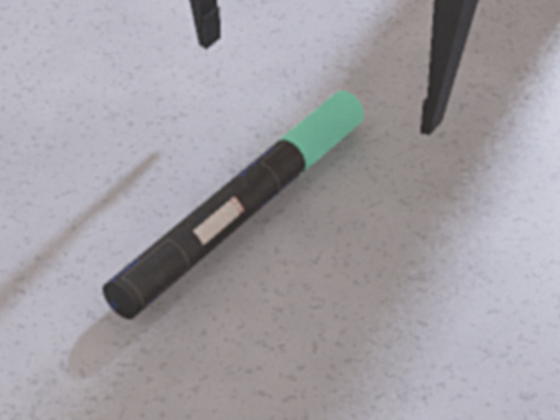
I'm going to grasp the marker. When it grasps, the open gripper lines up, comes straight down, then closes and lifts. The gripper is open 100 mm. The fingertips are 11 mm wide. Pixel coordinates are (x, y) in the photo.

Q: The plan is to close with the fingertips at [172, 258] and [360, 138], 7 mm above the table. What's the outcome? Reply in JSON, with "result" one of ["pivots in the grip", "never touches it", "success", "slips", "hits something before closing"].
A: {"result": "hits something before closing"}
